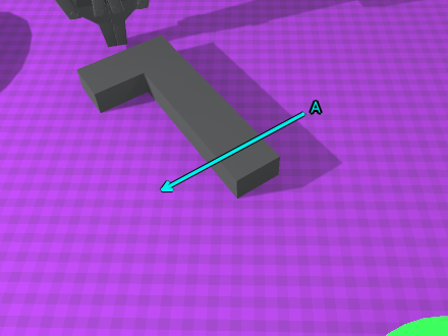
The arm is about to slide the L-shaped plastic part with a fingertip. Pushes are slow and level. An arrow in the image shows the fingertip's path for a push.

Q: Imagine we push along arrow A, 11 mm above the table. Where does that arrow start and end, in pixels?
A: From (303, 113) to (162, 189)

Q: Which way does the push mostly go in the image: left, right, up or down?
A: left

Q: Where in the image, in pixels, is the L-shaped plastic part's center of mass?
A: (177, 101)

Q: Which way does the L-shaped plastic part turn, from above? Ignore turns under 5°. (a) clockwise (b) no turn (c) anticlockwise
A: a
